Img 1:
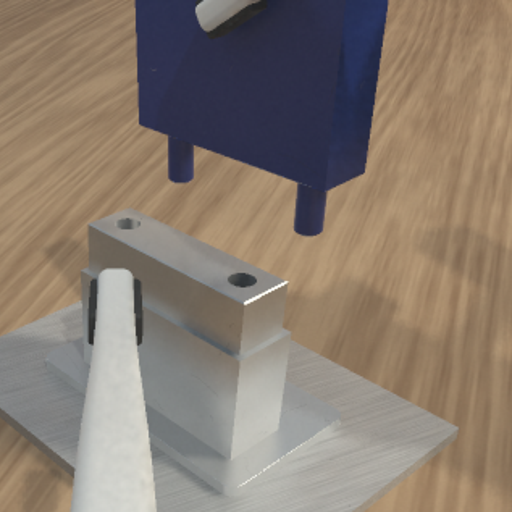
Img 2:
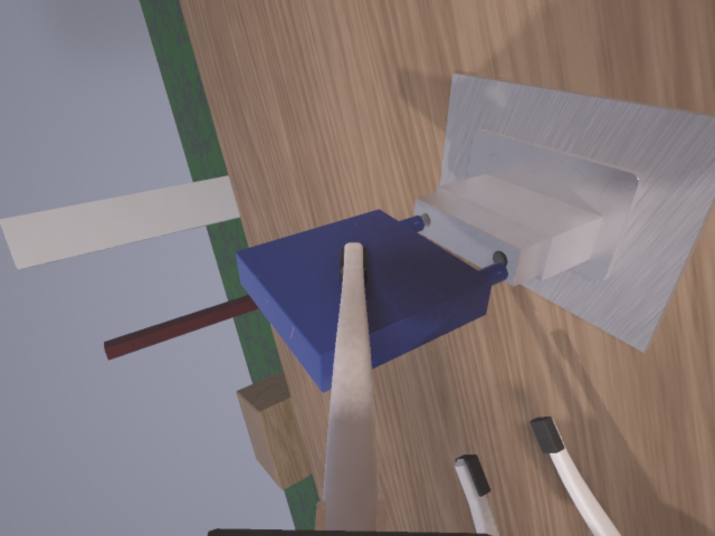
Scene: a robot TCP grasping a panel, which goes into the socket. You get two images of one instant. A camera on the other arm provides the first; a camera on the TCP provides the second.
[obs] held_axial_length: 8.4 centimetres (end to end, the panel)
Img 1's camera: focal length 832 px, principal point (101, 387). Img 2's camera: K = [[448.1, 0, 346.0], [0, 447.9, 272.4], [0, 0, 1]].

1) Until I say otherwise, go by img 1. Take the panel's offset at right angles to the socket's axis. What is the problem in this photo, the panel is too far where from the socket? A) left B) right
B

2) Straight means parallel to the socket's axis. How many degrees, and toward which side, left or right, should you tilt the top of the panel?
2 degrees, right

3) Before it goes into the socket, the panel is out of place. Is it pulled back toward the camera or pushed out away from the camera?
Pulled back

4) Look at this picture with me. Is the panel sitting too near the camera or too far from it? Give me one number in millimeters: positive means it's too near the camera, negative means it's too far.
+3.7 mm
